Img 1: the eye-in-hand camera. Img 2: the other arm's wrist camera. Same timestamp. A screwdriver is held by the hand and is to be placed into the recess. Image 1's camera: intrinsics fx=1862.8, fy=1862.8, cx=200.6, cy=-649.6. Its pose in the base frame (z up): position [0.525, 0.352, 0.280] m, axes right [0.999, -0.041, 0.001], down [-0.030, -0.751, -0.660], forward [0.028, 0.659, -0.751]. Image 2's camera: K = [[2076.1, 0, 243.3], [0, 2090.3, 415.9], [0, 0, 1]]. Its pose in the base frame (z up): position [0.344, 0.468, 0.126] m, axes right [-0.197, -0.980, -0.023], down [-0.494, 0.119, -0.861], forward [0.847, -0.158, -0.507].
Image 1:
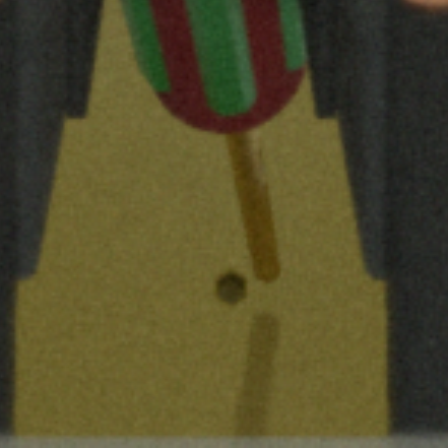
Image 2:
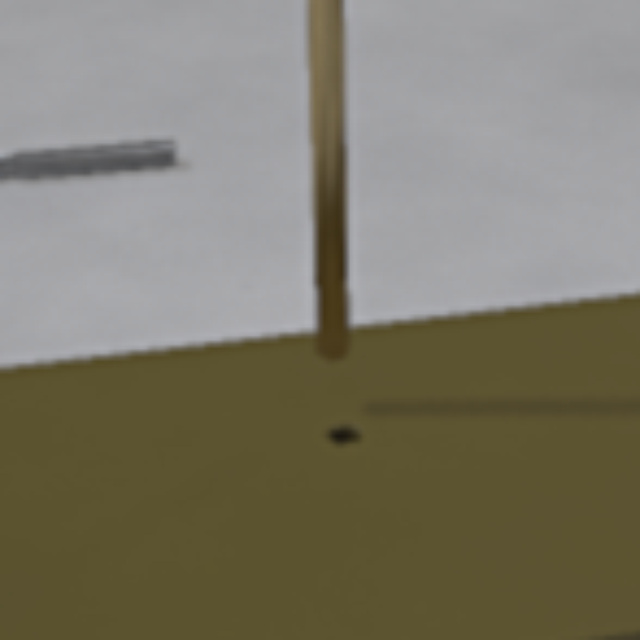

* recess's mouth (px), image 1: [230, 287]
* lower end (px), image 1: [267, 269]
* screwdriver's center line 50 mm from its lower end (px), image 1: [239, 123]
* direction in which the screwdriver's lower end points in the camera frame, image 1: [0.09, 0.68, 0.72]
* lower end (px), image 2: [333, 353]
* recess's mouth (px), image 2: [344, 433]
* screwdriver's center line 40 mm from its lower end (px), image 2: [325, 12]
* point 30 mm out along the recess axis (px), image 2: [344, 178]
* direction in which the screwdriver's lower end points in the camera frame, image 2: [0.04, 0.81, 0.58]
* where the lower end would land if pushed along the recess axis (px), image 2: [333, 412]
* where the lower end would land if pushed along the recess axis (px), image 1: [265, 285]
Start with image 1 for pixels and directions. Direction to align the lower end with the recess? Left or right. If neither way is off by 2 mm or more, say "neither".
left
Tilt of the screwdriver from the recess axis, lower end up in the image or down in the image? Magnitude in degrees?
down, 2 degrees
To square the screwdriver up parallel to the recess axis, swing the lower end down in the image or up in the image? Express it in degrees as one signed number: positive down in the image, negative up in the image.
-2
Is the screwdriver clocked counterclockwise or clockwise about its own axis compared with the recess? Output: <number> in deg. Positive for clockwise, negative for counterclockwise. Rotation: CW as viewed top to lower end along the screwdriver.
2
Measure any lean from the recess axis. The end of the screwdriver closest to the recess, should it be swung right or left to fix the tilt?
It should be swung left.
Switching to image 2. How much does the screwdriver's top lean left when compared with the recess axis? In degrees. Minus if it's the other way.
1
